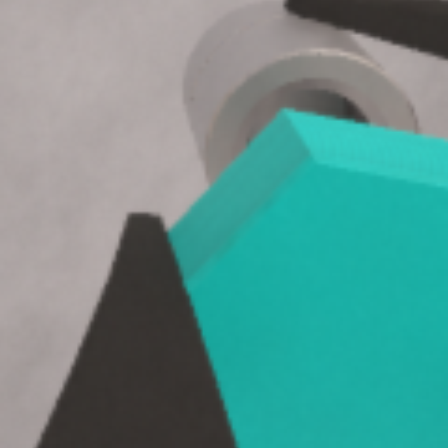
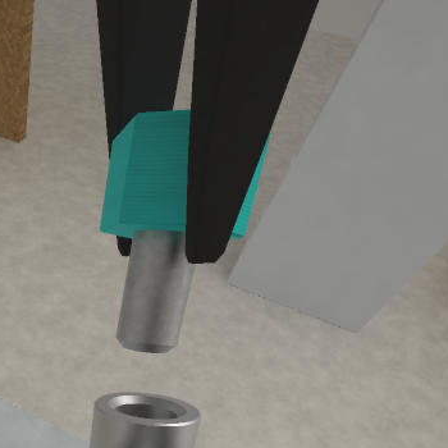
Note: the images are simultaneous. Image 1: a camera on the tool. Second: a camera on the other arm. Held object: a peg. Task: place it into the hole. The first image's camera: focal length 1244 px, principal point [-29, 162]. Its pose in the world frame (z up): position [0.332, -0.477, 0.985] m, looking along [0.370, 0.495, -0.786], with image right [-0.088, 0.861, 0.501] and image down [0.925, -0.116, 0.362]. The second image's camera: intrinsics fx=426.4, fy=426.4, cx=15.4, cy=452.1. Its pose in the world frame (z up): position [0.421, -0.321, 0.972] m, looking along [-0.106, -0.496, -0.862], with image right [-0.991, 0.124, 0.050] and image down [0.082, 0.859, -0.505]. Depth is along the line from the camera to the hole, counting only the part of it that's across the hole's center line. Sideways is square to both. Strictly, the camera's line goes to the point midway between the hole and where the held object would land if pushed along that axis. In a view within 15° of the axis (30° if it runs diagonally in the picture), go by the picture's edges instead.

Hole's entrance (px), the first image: [312, 153]
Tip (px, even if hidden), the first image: [296, 194]
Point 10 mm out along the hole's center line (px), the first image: [329, 182]
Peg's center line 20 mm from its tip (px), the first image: [326, 253]
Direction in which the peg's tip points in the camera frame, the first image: [0.12, -0.23, 0.97]
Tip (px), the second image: [144, 349]
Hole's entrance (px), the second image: [146, 406]
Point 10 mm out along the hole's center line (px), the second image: [153, 363]
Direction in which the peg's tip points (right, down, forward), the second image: [-0.09, 0.93, 0.36]
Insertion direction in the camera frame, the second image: [-0.03, 0.91, 0.41]
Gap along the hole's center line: 12 mm
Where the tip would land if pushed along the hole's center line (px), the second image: [136, 401]
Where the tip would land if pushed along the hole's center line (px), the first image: [278, 159]
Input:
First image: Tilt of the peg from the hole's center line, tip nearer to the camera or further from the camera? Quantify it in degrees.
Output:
4.6° further
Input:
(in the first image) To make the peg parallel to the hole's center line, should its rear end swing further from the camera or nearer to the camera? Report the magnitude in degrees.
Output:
4.6° further
